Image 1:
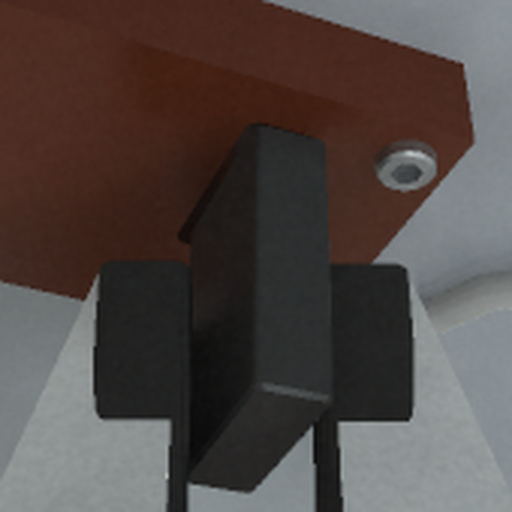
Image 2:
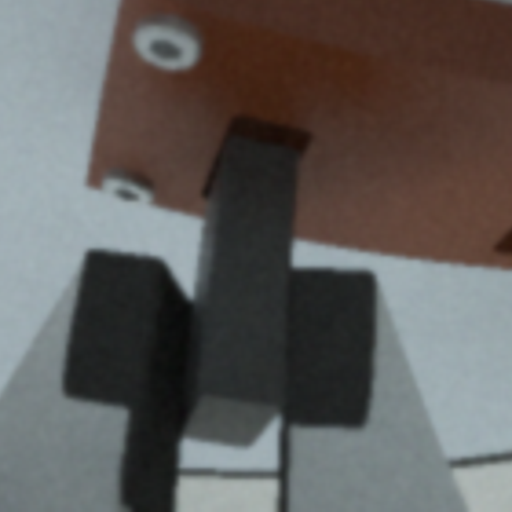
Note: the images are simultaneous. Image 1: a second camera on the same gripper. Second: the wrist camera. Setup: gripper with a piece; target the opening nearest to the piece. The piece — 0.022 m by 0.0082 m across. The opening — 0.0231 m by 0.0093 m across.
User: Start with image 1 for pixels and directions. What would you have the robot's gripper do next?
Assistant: Turn the piece 3° clockwise, as seen from its rear end. Move the piece 0.8 mm left and 2.2 mm farther from the camera. Then push it straight in.
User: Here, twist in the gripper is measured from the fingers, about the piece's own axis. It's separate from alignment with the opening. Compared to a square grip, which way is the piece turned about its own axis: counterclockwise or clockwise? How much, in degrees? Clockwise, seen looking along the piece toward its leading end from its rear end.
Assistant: clockwise, 20°
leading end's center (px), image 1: (255, 188)
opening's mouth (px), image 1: (248, 193)
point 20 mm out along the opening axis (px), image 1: (248, 345)
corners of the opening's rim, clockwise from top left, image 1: (250, 119), (330, 142), (246, 258), (173, 240)
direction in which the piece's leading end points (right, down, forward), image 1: [0.01, -0.79, 0.62]
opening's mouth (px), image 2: (252, 168)
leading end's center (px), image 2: (248, 185)
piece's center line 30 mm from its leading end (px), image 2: (227, 417)
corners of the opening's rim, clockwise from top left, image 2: (233, 112), (317, 132), (269, 215), (198, 198)
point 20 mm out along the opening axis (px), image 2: (237, 320)
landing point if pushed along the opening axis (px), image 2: (249, 177)
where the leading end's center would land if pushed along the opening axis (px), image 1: (255, 180)
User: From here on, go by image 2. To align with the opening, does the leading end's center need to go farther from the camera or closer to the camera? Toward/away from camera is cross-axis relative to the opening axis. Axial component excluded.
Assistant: closer
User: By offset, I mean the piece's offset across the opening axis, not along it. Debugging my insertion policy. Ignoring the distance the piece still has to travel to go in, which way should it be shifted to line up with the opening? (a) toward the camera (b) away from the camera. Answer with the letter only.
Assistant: a
